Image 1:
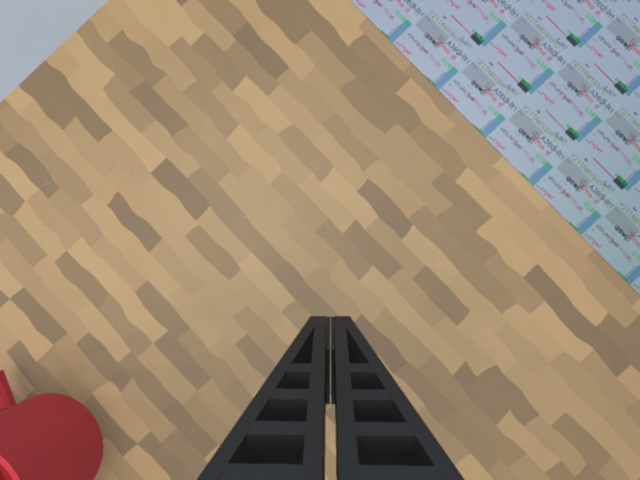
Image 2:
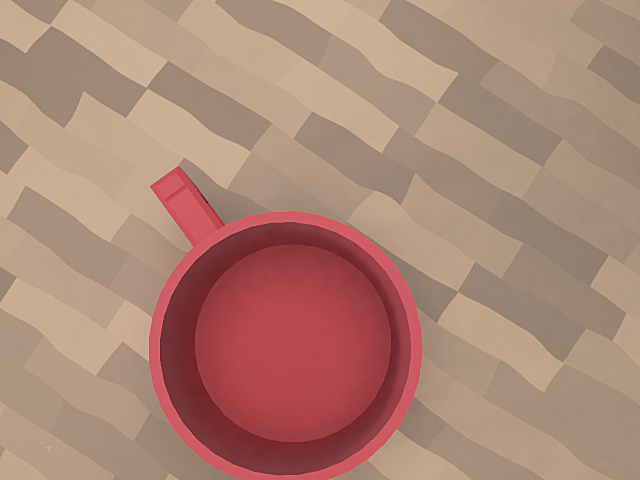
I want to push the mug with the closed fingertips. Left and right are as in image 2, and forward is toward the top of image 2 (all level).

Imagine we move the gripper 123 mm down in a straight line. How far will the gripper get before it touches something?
All the way
